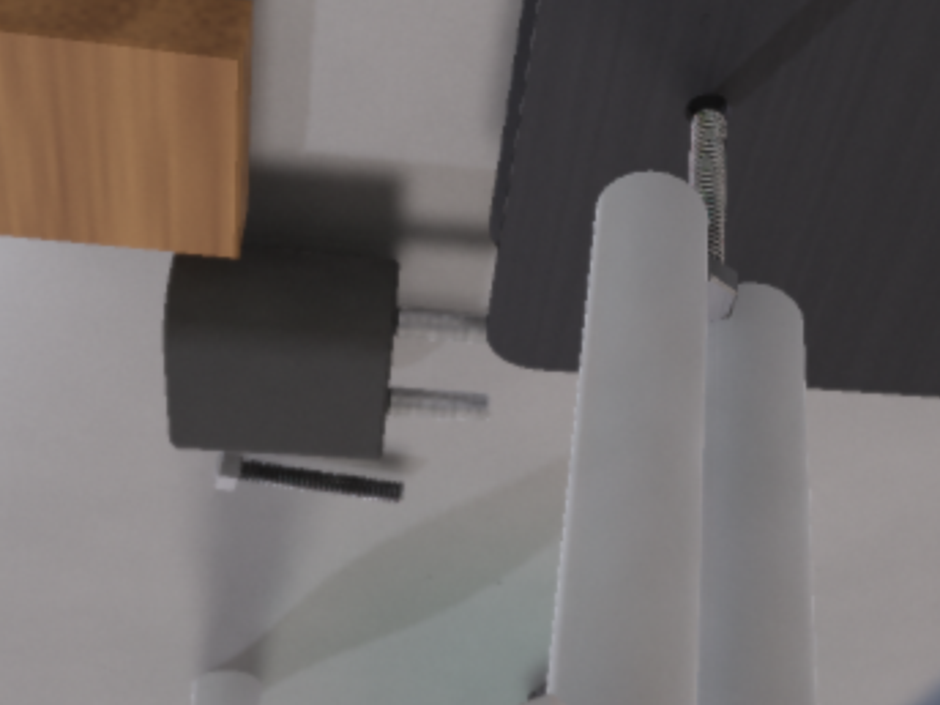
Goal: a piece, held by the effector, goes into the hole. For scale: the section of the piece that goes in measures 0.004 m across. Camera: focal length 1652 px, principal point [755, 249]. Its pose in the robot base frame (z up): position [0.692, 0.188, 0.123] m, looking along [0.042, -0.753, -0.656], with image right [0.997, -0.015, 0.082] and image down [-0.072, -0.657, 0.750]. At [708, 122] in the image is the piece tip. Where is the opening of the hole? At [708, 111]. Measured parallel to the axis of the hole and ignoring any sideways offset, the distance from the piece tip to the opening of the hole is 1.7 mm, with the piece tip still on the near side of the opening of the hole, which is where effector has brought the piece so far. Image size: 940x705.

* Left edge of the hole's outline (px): [689, 112]
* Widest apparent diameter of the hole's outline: 38 px
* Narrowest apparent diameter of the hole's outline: 27 px
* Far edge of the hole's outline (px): [709, 124]
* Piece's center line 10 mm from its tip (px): [707, 177]
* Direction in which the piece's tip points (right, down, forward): [-0.01, -0.67, 0.74]
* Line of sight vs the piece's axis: 37°
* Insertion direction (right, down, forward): [-0.08, -0.75, 0.66]
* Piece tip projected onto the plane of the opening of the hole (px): [708, 112]
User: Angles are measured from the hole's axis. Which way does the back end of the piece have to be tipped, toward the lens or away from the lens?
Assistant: Away from the lens
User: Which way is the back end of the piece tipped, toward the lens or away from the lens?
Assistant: Toward the lens
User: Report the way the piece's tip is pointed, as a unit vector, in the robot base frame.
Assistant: [0.07, -0.12, -0.99]
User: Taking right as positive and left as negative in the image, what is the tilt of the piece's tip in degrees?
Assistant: 4°
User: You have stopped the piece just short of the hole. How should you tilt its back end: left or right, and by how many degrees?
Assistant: Right, 4°
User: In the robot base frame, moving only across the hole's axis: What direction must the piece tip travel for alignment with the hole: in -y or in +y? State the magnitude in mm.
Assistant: 0 mm
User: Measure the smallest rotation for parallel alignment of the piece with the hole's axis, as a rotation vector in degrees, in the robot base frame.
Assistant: [7, 4, 0]
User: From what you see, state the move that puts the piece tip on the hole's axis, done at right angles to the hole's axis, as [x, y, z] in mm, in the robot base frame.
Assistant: [0.0, 0.2, 0.0]
